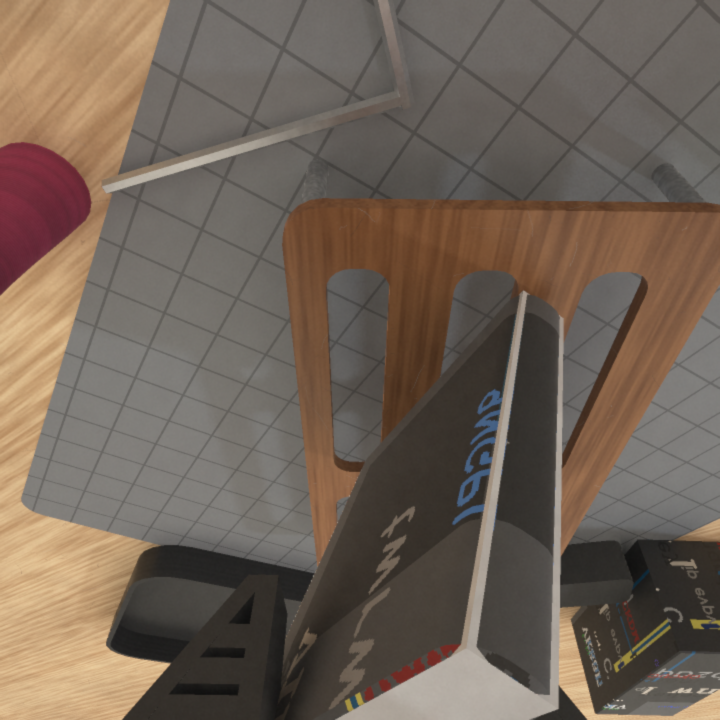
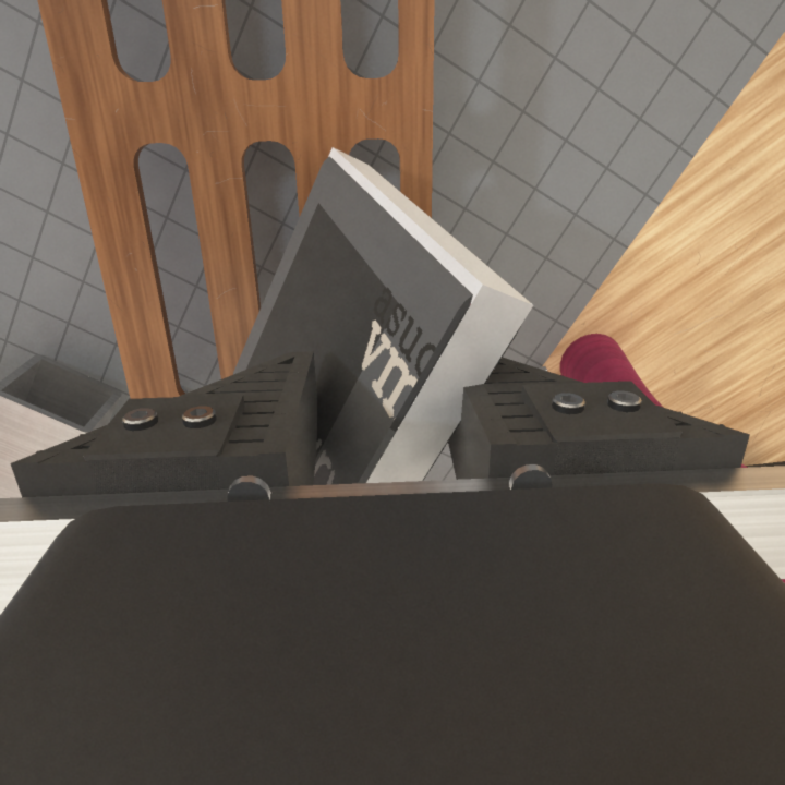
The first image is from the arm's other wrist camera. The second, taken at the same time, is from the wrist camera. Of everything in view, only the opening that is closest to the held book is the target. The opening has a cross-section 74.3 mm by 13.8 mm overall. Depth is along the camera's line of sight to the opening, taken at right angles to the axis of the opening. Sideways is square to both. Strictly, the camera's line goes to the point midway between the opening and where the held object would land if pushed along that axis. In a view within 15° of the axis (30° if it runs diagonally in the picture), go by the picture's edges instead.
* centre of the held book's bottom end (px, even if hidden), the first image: (448, 403)
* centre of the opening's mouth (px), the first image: (464, 391)
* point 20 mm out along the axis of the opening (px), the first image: (476, 455)
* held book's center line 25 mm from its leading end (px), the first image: (427, 471)
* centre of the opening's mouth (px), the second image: (280, 283)
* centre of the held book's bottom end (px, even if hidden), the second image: (294, 282)
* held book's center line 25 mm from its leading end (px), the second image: (317, 325)
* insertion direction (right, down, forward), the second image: [-0.05, -0.43, 0.90]
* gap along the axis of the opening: 3.5 mm
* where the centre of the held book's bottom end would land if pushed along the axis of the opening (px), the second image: (295, 279)
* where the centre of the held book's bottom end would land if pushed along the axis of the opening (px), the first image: (446, 393)
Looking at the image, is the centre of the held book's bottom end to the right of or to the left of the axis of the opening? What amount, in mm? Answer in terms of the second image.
3.5 mm right
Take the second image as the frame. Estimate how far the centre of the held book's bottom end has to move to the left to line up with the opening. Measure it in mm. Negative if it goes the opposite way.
3.5
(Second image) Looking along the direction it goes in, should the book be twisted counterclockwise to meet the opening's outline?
Yes.
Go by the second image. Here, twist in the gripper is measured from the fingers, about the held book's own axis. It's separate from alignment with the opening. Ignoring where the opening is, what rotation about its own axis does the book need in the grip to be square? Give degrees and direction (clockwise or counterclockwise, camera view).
29° counterclockwise
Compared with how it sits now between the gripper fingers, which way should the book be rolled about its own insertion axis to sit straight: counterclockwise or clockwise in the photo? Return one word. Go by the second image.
counterclockwise
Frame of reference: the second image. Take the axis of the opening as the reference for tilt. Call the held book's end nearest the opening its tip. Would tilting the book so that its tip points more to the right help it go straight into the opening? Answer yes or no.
yes
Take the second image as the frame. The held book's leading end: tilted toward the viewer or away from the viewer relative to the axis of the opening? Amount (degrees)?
2 degrees toward
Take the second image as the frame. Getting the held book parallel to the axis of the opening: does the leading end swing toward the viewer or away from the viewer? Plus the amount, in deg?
2 degrees away
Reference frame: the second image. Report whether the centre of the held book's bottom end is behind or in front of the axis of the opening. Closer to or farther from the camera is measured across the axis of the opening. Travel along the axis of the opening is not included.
in front
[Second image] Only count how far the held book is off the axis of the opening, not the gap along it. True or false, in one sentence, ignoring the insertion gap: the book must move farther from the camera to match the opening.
True, it must move farther from the camera.
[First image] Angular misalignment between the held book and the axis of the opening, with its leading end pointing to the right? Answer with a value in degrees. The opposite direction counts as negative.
14
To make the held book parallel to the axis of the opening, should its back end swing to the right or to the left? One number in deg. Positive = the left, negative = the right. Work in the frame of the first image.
-14
